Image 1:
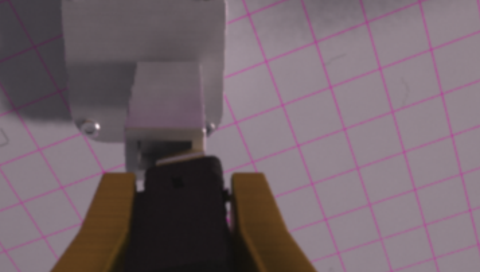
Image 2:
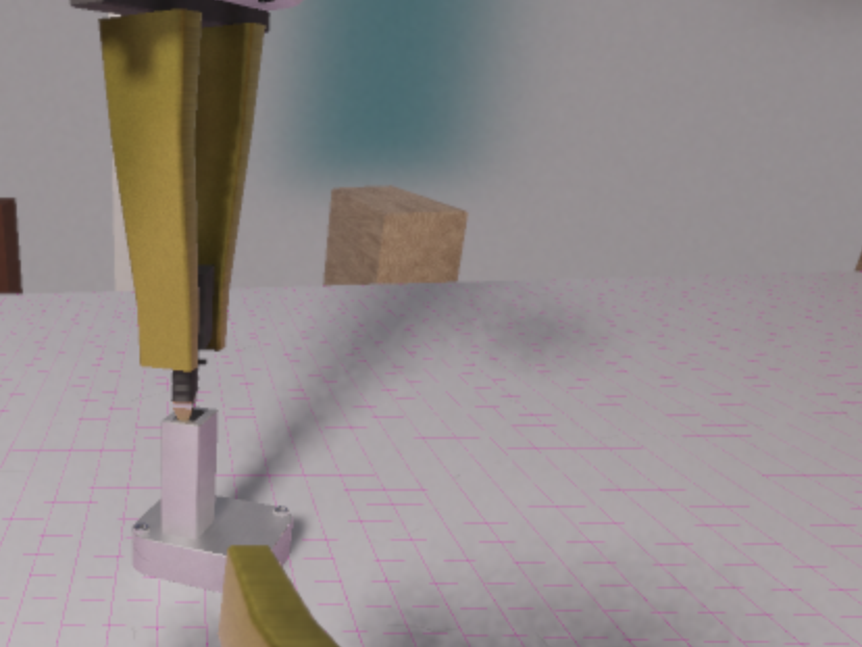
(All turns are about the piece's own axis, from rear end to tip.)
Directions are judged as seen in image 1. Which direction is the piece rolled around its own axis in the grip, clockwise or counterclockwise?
Counterclockwise

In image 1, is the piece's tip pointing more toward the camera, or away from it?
Away

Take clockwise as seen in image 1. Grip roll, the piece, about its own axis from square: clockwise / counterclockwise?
Counterclockwise

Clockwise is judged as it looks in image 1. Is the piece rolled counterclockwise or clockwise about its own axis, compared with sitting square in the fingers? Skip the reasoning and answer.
Counterclockwise
